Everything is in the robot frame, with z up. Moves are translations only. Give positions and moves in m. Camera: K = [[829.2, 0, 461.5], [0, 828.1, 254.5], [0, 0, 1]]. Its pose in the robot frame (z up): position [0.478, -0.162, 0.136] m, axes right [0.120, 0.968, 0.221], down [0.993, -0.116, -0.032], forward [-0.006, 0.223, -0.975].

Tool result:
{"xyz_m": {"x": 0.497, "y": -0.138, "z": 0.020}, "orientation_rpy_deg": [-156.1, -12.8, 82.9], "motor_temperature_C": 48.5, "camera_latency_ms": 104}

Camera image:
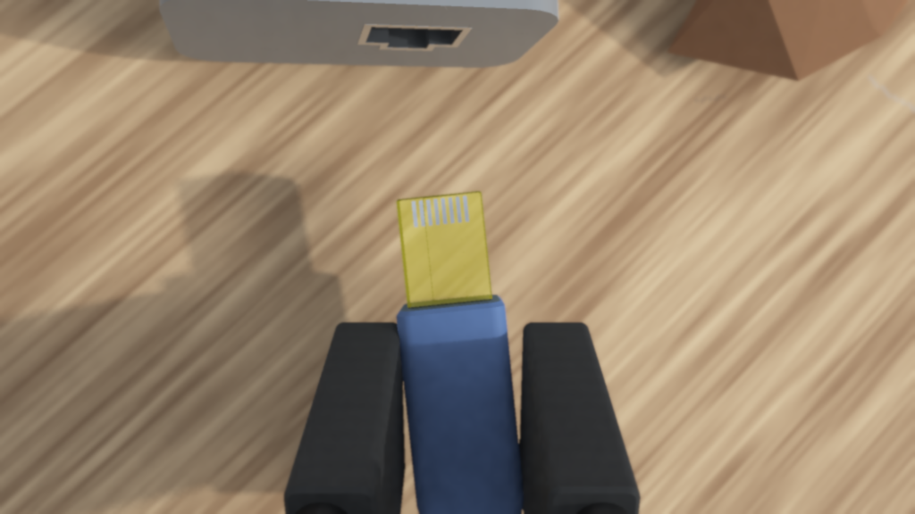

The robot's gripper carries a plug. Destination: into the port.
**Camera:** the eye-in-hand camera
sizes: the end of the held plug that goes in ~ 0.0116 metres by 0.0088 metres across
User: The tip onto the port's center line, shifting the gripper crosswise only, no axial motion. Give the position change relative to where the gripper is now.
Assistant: {"x": 0.000, "y": -0.003, "z": 0.001}
